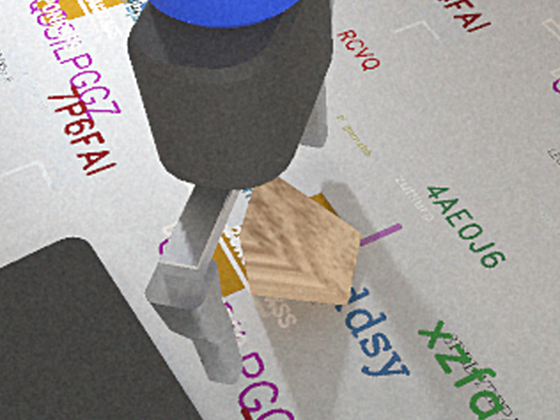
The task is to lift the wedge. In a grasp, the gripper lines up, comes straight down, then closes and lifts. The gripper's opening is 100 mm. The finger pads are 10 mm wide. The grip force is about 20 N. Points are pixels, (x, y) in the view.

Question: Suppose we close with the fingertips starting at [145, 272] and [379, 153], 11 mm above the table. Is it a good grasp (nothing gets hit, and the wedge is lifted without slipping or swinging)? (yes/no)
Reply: no
